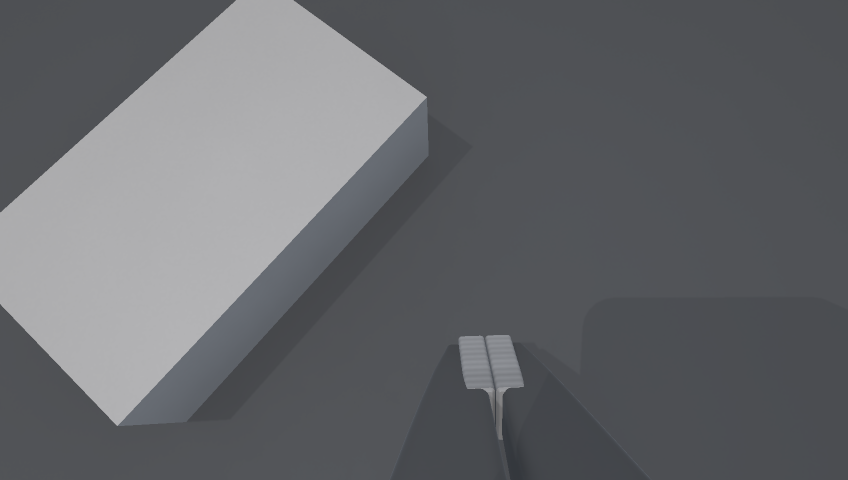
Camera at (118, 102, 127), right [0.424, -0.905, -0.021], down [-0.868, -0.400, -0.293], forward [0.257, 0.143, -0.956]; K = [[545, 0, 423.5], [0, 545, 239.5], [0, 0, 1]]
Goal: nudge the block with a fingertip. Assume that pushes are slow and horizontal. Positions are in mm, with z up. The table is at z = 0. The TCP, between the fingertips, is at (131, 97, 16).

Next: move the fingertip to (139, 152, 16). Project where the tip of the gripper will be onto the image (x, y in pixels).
(264, 216)

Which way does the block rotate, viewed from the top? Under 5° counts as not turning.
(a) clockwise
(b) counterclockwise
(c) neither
c

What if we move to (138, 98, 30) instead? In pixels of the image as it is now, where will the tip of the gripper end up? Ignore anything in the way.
(502, 312)
